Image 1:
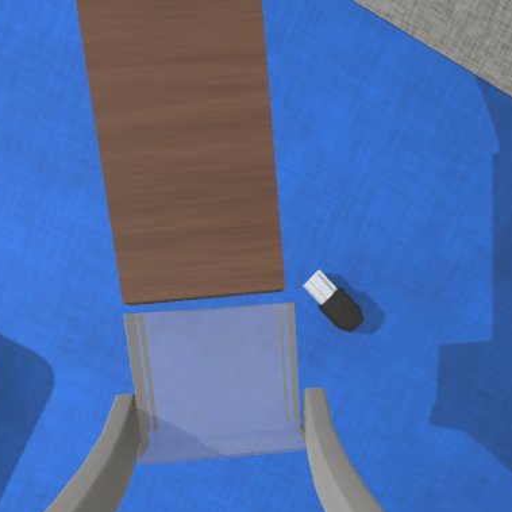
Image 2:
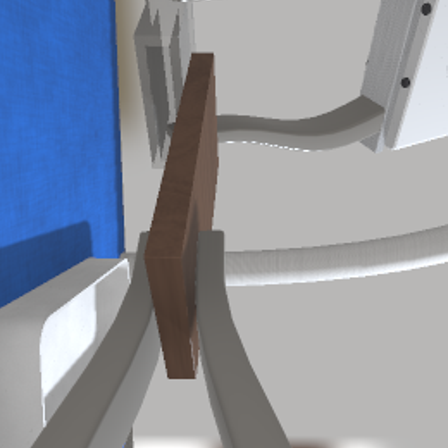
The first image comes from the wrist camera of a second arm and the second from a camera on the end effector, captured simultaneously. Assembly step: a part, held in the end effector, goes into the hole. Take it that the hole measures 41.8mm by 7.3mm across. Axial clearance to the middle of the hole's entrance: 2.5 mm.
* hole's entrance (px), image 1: [211, 308]
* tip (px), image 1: [206, 297]
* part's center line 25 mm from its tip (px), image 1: [194, 195]
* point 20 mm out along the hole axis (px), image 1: [204, 237]
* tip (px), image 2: [206, 113]
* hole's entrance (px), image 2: [164, 108]
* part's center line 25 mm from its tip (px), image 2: [200, 153]
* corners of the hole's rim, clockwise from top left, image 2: [145, 46], [169, 46], [180, 161], [160, 161]
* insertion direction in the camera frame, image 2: [-0.04, -0.69, 0.72]
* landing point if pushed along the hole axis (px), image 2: [206, 109]
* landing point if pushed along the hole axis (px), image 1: [207, 307]

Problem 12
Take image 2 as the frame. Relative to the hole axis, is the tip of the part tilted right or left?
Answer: right

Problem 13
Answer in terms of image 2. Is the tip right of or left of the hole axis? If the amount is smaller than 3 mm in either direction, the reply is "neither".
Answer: right

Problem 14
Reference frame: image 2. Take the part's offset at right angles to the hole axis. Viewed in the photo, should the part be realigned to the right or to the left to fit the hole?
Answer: Left

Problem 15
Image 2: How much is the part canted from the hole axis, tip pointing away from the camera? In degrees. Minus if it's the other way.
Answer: -1.6

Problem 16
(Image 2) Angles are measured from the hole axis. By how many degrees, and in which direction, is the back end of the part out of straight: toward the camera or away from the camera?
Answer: 1.6°, away from the camera

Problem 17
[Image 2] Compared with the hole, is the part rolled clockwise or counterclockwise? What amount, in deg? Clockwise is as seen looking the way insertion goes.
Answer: 0.0°

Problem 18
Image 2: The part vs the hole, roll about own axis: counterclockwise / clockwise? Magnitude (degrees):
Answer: 0.0°
